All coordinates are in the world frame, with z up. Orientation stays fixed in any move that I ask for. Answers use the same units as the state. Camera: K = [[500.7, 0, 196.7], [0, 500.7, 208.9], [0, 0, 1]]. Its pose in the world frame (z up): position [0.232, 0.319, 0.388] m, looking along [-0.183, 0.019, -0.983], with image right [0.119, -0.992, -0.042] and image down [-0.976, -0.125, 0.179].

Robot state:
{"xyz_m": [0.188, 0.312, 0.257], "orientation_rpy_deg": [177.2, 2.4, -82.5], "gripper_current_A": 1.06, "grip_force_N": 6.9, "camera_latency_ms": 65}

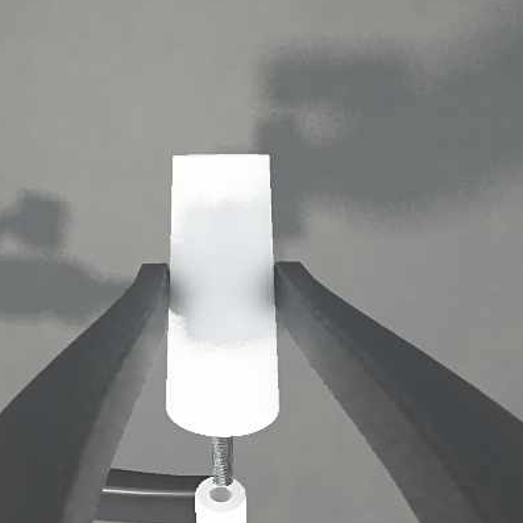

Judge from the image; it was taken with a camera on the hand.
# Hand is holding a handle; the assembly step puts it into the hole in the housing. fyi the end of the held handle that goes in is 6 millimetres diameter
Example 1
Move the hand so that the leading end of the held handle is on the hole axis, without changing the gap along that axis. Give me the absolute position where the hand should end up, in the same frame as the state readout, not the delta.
[0.188, 0.313, 0.259]

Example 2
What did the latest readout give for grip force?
6.9 N
